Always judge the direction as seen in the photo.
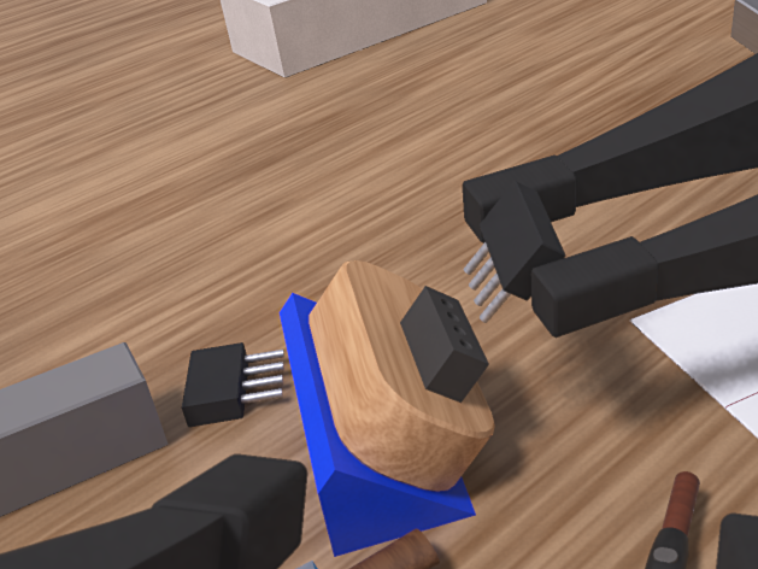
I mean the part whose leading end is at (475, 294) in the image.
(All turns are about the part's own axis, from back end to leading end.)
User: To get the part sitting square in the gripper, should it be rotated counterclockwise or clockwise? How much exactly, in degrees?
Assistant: 9.2 deg counterclockwise
